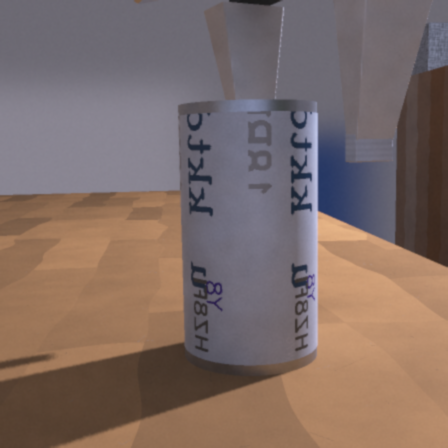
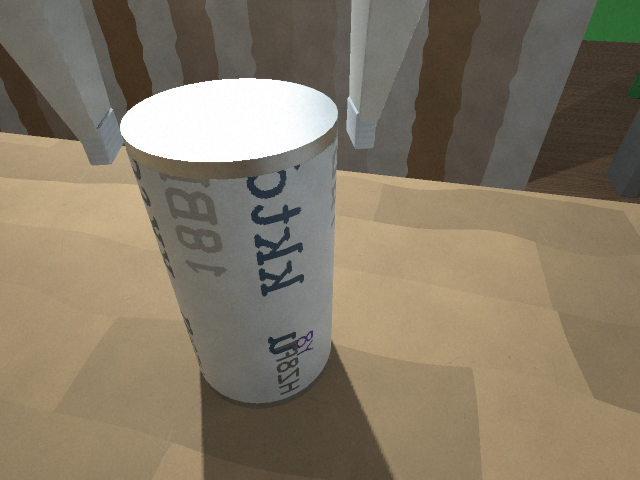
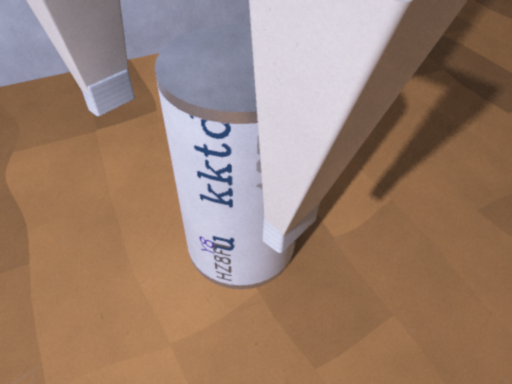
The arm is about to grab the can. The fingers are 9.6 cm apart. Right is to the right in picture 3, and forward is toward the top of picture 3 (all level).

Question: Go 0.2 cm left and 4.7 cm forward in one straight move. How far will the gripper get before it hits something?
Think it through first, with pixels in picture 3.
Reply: Path of the gripper's tip: (187, 157) to (195, 91)
Height above the table: 9.5 cm to 9.5 cm
After 2.6 cm, a finger hits the can at (290, 157).
Answer: About 2.6 cm
